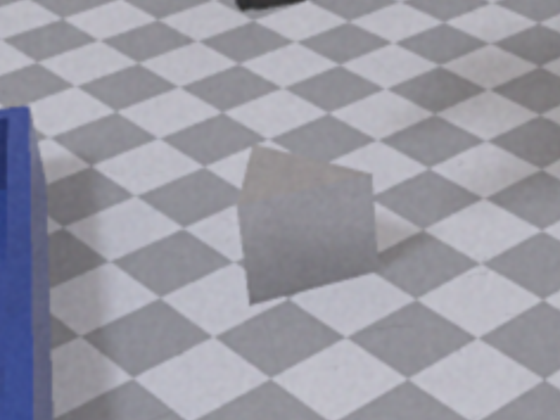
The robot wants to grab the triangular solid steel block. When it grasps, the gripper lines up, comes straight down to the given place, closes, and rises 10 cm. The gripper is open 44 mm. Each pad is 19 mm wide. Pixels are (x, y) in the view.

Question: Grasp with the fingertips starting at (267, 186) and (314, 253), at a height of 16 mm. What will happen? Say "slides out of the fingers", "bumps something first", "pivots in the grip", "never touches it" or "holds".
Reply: holds
